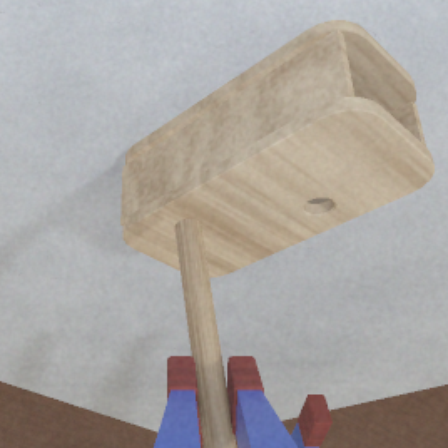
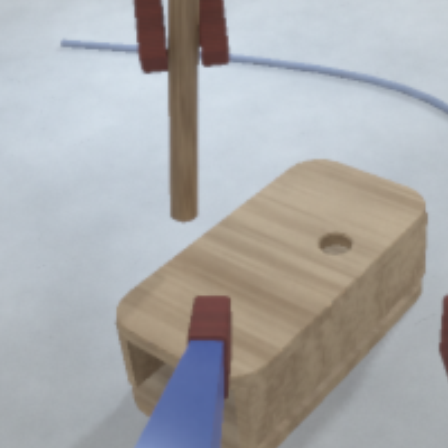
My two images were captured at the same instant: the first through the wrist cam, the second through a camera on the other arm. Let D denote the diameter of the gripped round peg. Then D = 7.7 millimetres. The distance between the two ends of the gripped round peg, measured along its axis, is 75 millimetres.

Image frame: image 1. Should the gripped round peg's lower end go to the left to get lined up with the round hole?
No
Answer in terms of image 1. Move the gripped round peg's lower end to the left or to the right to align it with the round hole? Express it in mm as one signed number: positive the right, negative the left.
39.1
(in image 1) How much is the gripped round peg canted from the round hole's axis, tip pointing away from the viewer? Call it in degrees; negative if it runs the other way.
1
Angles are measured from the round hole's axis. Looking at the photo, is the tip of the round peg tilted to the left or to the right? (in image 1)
To the left.
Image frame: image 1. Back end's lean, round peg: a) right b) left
a
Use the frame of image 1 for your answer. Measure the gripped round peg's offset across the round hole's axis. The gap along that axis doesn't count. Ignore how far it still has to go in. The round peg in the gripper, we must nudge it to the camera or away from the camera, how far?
Away from the camera, 12.9 mm.
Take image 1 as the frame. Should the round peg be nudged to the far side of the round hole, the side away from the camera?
Yes
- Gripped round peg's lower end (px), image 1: x=187, y=224
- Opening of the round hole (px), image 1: x=319, y=207
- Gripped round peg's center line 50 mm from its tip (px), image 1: x=211, y=388
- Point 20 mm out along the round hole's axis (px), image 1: x=327, y=264
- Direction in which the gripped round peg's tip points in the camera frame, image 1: [-0.10, -0.84, 0.53]
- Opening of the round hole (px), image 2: x=335, y=243
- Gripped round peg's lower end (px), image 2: x=184, y=215
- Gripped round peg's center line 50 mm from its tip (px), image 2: x=183, y=47
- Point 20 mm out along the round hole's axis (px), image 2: x=333, y=183
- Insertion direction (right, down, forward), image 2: [0.06, 0.85, 0.52]
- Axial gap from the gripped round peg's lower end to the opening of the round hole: 10.5 mm
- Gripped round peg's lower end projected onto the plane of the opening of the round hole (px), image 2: x=188, y=246
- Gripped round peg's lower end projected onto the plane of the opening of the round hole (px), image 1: x=186, y=194
